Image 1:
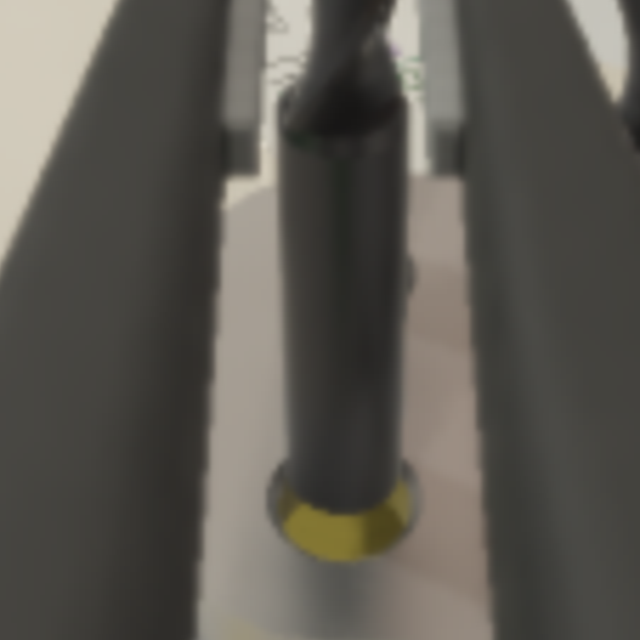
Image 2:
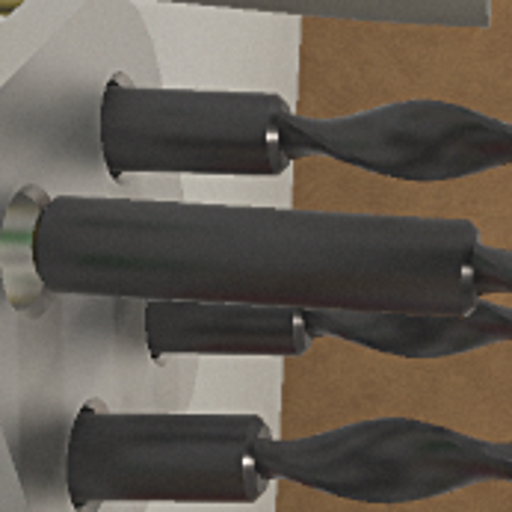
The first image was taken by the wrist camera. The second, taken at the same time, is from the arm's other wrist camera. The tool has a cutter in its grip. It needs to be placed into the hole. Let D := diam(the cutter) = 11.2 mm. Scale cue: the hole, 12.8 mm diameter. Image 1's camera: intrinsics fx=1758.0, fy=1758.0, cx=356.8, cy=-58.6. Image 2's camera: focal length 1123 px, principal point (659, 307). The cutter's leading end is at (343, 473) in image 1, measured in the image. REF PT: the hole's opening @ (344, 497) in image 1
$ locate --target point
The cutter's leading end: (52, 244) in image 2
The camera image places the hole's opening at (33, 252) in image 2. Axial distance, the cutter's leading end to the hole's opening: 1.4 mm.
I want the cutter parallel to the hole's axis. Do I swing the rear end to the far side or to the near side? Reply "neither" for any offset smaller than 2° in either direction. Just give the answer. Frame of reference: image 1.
far side

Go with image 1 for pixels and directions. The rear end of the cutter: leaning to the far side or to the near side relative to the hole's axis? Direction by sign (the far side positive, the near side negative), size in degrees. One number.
-3

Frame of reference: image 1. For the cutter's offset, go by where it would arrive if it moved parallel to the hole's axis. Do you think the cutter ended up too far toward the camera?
No

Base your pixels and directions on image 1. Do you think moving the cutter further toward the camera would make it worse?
No
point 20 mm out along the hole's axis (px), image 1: (343, 348)
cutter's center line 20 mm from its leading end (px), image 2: (233, 255)
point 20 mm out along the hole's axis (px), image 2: (219, 257)
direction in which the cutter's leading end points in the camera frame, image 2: [-1.00, -0.06, -0.05]
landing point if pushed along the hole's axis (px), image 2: (38, 243)
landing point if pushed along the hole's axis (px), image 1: (343, 483)
